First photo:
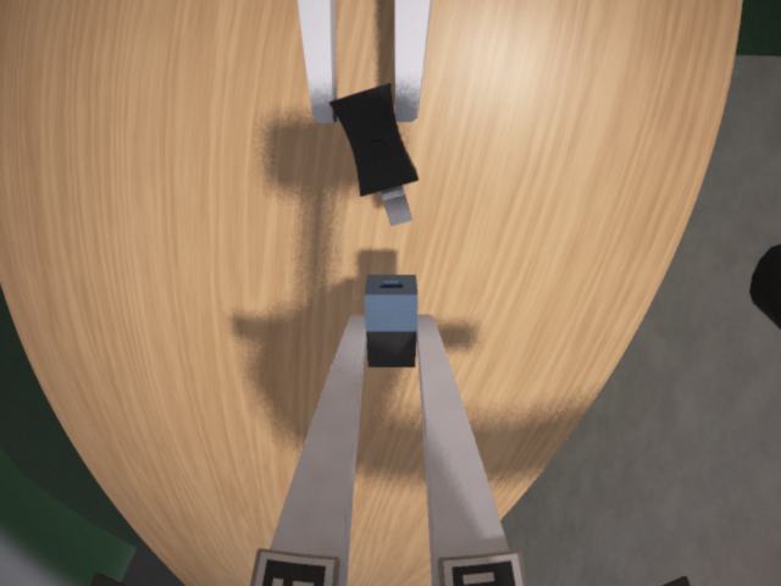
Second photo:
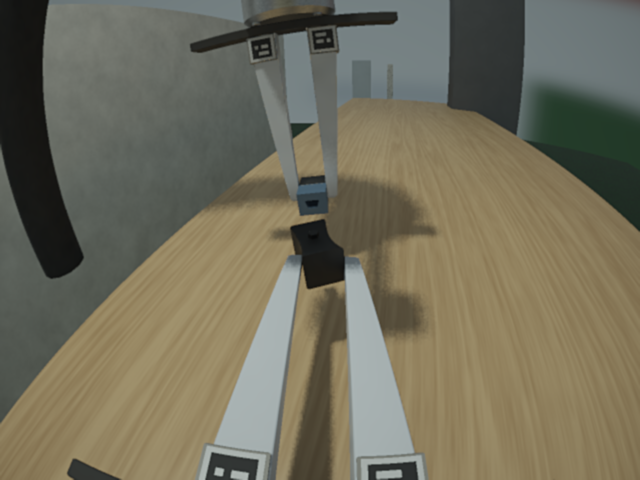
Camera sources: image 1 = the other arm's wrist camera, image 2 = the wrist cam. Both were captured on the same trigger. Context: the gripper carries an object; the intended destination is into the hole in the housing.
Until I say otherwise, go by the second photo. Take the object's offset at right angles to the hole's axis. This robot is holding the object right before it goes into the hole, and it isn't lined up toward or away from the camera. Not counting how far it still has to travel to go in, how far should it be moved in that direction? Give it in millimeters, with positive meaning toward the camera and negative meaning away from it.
+4 mm
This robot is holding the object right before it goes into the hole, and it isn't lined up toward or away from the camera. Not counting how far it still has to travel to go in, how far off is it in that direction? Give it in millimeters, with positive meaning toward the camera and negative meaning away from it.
-4 mm
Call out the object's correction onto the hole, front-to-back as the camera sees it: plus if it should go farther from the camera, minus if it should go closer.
-4 mm
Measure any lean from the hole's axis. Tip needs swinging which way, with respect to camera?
Toward the camera.
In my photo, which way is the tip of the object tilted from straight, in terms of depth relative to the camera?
Away from the camera
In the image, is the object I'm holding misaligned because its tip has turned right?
No
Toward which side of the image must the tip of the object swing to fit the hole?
Right
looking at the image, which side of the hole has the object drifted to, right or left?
left
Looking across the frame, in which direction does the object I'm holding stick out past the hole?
To the left.
